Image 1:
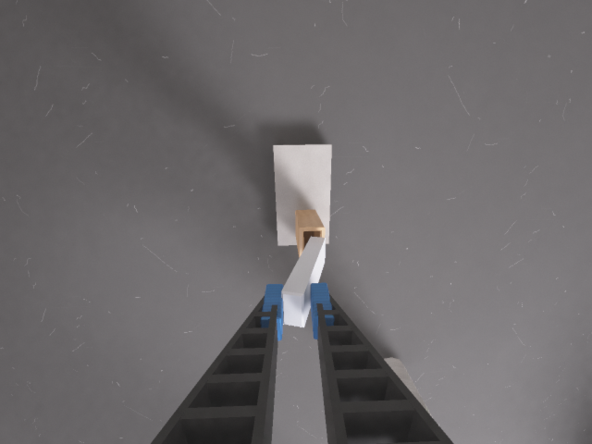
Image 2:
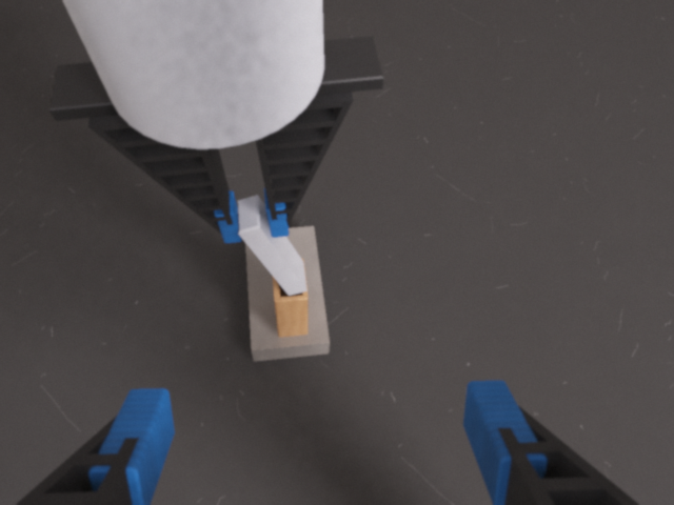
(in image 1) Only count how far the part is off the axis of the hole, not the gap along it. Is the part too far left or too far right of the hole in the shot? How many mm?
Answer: Right, 3.5 mm
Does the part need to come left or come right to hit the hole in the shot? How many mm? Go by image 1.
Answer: Left, 3.5 mm
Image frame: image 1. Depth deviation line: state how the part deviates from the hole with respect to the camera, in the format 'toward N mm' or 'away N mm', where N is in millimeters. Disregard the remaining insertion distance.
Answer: away 3.4 mm
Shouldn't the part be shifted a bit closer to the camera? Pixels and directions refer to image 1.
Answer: Yes
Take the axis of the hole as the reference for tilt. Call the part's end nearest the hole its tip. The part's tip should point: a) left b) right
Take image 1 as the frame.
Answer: a
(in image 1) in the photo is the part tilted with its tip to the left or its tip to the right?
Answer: right
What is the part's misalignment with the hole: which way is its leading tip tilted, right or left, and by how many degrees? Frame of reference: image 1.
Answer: Right, 17.5 degrees
